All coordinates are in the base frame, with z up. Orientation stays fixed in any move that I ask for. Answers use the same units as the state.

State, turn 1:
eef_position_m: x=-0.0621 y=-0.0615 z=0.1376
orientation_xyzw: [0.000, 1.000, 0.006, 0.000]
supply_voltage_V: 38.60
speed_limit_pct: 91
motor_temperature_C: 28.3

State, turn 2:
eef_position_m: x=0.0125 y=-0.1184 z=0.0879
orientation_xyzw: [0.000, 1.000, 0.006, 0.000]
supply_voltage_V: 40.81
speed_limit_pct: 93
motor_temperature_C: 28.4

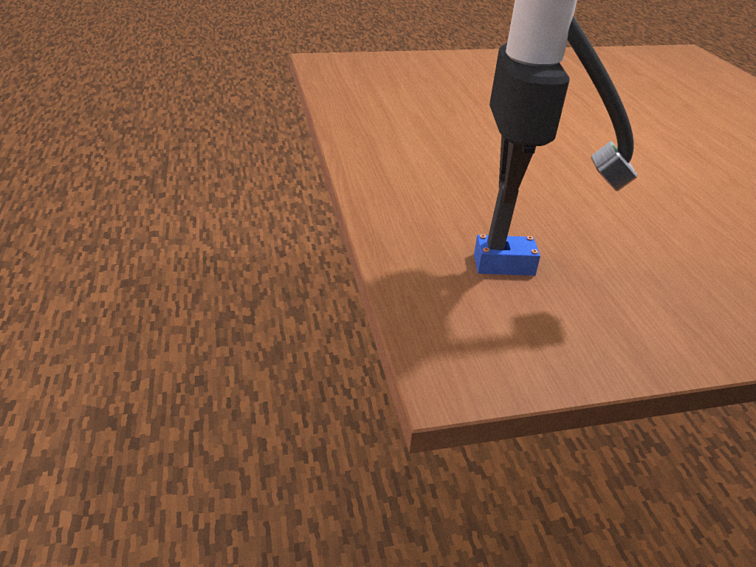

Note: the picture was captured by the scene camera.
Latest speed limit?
93%
